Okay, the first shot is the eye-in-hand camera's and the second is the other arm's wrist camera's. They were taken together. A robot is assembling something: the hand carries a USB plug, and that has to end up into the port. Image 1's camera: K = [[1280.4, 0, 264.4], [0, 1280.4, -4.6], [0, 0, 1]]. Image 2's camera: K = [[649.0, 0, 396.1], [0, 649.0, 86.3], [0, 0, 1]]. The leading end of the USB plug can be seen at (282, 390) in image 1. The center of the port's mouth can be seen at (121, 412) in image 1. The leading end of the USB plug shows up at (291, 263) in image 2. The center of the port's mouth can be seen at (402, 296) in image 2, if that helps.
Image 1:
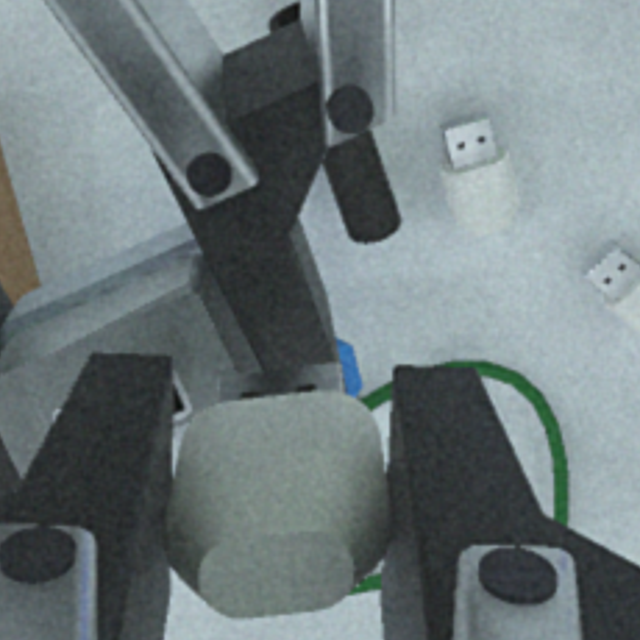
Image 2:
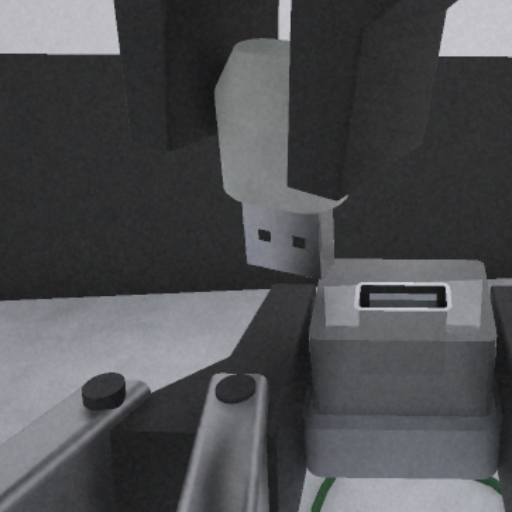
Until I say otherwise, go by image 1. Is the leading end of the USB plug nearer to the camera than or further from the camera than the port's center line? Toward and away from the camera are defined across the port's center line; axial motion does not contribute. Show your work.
Image 1: tip at (282, 390), port at (121, 412)
Image 2: tip at (291, 263), port at (402, 296)
Let g be the gap along the axis, d the offset away from image 1's camera, and s the offset to the right in image 1
s ≈ 15.3 mm
In image 1 it looks -6.4 mm out along the axis: 0.42 g + 0.9 d - 0.12 s = -6.4
In image 2 it looks 4.4 mm out along the axis: 0.77 g + 0.52 d + 0.36 s = 4.4
Solving: g = 2.9 mm, d = -6.4 mm
So: Nearer
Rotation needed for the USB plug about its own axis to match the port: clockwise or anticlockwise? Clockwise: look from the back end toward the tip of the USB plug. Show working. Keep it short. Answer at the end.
Across its tip, its midline runs from (221, 397) to (343, 383)
Matched to the port, that would run from (226, 414) to (338, 366)
So it's rolled about 17° clockwise
So: Anticlockwise
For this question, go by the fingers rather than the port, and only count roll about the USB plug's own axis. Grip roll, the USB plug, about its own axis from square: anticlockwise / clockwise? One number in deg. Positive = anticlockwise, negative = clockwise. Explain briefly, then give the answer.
Across its tip, its midline runs from (221, 397) to (343, 383)
Square in the fingers, that would run from (221, 387) to (343, 392)
So it's rolled about 9° anticlockwise
So: 9
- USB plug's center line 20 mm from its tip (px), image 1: (278, 489)
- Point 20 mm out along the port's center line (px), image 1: (90, 511)
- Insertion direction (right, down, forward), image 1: [0.02, -0.10, 0.99]
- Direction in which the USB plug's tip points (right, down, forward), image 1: [0.03, -0.10, 0.99]
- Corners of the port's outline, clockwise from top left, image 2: (360, 285), (445, 285), (447, 308), (358, 307)
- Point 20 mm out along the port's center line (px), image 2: (403, 171)
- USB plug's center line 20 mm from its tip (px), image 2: (283, 139)
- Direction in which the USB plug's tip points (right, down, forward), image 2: [-0.01, 0.93, 0.36]
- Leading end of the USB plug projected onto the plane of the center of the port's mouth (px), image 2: (292, 279)
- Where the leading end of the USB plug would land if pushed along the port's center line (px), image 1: (282, 379)
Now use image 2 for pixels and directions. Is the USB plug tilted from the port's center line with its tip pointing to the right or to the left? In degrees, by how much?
0 degrees
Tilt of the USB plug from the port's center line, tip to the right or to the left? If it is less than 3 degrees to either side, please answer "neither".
neither
